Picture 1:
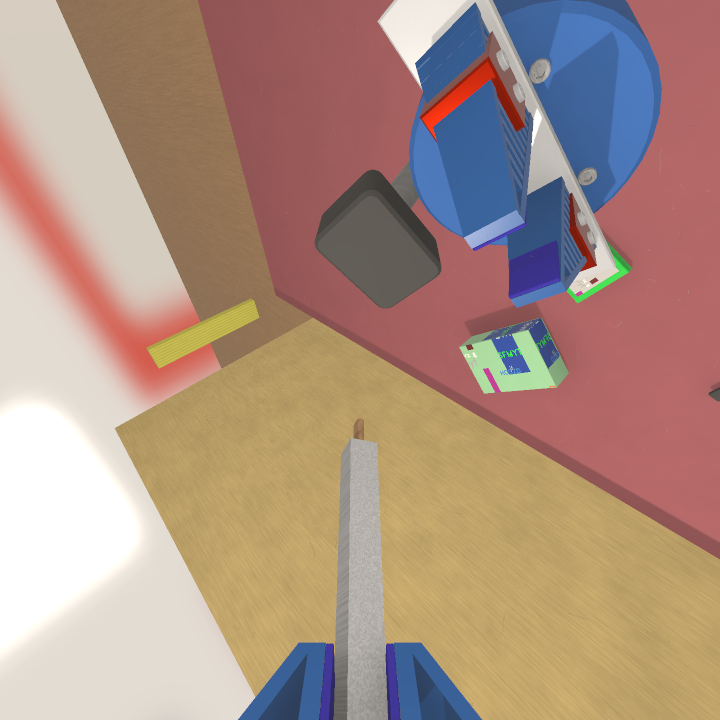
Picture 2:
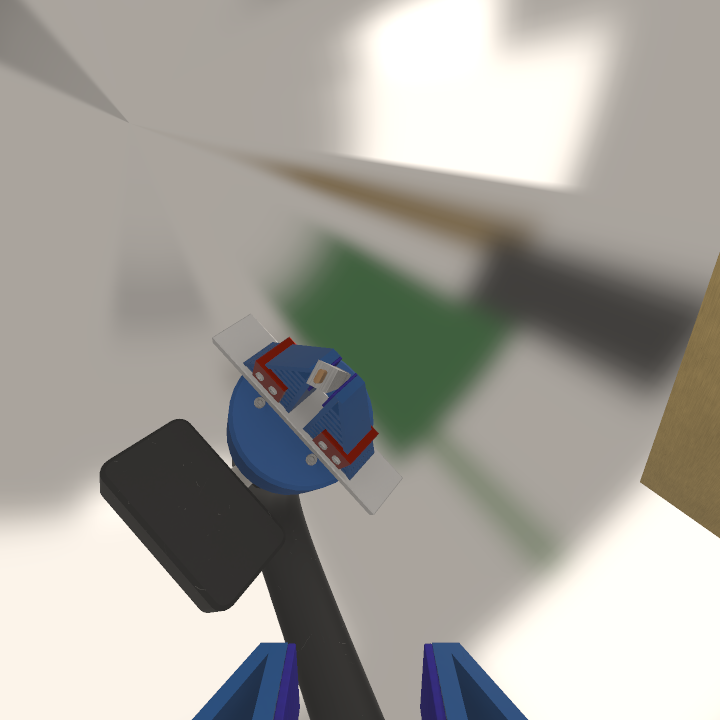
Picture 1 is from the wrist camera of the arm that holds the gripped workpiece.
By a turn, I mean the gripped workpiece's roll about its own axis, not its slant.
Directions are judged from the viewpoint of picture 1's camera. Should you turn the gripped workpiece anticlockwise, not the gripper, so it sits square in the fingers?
Yes
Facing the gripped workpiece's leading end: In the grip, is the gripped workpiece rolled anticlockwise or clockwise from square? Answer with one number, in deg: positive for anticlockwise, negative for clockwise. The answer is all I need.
19
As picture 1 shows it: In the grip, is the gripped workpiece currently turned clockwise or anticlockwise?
Clockwise
